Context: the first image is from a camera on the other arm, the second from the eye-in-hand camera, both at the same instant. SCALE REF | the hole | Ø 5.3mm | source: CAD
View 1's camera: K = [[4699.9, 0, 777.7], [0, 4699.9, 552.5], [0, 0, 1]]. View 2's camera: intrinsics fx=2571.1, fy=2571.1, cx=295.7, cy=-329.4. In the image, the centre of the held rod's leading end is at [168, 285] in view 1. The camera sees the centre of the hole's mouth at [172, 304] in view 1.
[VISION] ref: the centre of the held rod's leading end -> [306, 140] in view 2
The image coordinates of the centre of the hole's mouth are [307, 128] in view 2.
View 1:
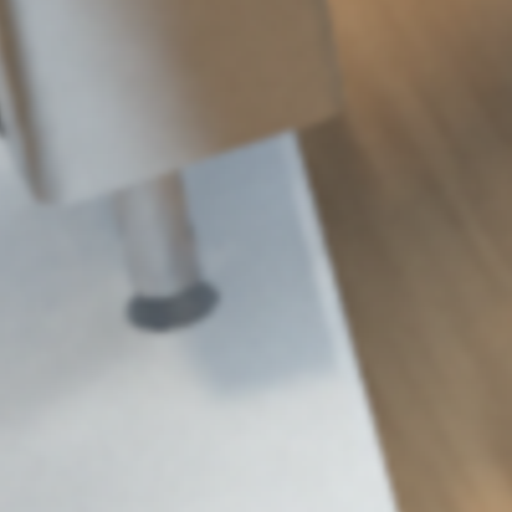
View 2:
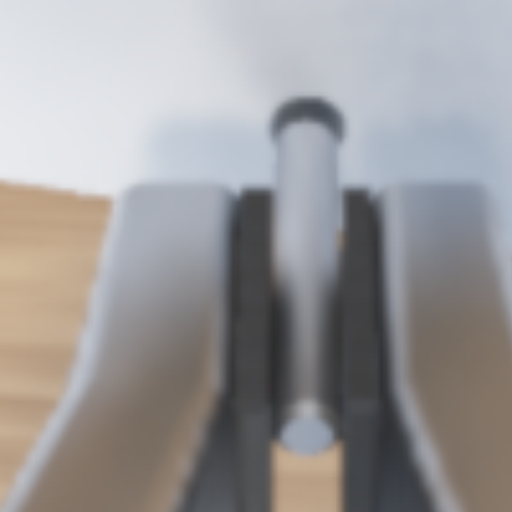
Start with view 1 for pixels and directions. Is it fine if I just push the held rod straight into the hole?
Yes. It's lined up and straight, so guide it straight in.
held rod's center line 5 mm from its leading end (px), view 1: [150, 208]
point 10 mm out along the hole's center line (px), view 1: [135, 150]
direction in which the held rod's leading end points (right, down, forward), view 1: [0.11, 0.80, 0.59]
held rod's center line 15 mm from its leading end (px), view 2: [306, 292]
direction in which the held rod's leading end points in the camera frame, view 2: [0.00, -0.46, 0.89]
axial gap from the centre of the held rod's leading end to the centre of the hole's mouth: 1.3 mm
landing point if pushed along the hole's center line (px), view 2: [306, 128]
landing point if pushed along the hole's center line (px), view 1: [173, 305]
